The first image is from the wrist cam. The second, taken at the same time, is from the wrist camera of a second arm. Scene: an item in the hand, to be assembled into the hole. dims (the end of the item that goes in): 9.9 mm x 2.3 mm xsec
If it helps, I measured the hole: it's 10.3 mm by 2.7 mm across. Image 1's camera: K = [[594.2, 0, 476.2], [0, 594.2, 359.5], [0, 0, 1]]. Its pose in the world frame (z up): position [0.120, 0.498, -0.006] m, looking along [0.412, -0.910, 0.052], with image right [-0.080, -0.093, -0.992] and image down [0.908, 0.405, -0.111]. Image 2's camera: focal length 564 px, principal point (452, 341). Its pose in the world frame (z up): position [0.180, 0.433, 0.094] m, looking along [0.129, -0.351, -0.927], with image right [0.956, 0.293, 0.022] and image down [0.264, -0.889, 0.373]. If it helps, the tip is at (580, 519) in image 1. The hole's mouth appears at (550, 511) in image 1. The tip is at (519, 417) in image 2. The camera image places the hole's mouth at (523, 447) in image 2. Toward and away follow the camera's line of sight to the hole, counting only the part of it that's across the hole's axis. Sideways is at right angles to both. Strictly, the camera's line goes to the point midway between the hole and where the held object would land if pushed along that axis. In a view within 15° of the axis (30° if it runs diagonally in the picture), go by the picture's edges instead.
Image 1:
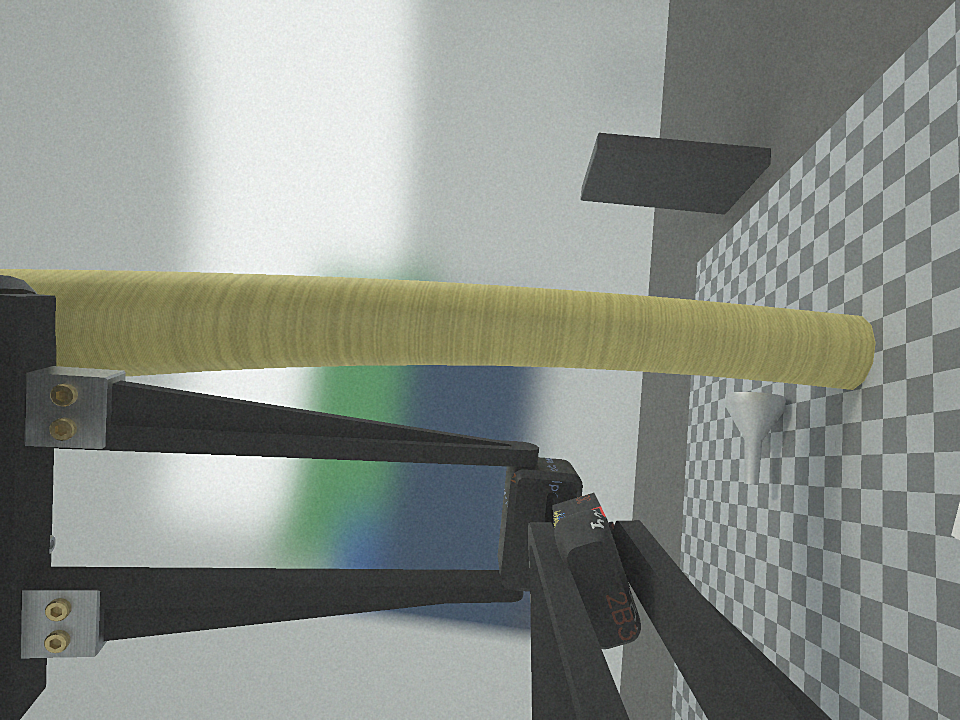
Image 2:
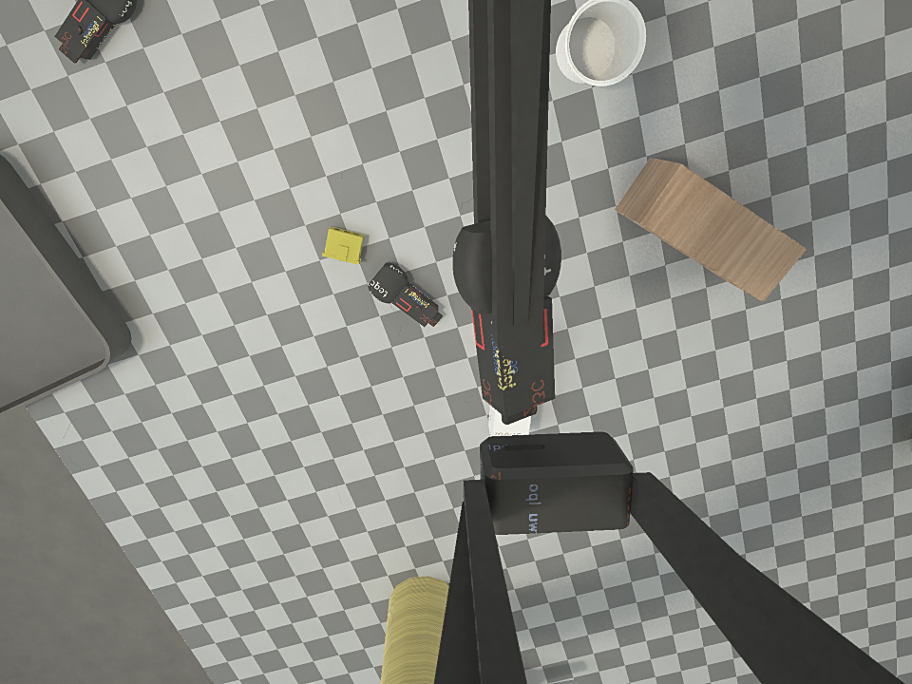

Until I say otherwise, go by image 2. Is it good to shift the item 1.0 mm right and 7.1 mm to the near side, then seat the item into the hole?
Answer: Not yet. Swing the item's back end 4° right and 8° to the far side, pivoting on its tip. Turn it 24° clockwise, as seen from its back end. Then make that move, and guide it straight in.

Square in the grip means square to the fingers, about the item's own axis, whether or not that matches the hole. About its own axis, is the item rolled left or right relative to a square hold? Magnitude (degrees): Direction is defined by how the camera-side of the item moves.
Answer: 17° right

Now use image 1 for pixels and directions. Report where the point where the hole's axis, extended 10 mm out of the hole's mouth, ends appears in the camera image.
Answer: (556, 525)

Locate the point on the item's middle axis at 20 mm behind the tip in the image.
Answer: (587, 543)

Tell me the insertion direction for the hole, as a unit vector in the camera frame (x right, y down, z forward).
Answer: [-0.02, -0.10, 0.99]

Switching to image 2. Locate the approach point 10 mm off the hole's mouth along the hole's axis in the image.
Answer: (524, 408)

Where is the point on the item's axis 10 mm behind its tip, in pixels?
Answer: (517, 382)

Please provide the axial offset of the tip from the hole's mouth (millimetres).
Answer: 4.5

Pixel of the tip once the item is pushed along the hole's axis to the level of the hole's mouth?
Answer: (519, 433)

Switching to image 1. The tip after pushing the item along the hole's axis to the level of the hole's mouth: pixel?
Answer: (577, 513)

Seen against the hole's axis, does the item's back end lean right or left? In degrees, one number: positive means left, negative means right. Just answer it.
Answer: 4

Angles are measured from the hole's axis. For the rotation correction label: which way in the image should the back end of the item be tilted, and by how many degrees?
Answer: Right, 4°
